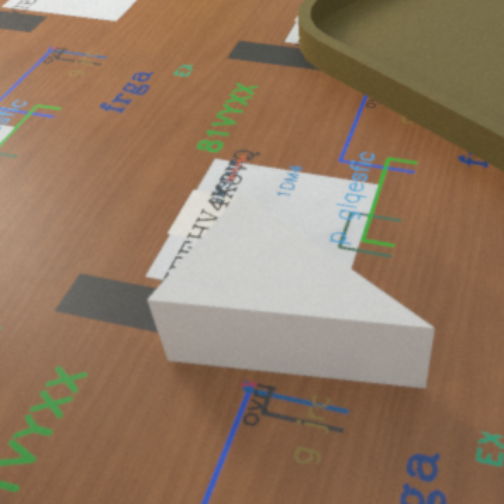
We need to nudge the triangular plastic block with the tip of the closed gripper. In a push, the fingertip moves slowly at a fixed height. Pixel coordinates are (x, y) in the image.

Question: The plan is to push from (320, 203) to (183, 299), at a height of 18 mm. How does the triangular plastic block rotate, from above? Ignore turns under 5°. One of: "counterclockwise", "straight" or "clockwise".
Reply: counterclockwise

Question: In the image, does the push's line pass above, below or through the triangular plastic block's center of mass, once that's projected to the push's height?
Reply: Above it

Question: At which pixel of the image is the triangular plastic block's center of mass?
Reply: (274, 300)

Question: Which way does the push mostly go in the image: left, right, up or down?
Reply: left
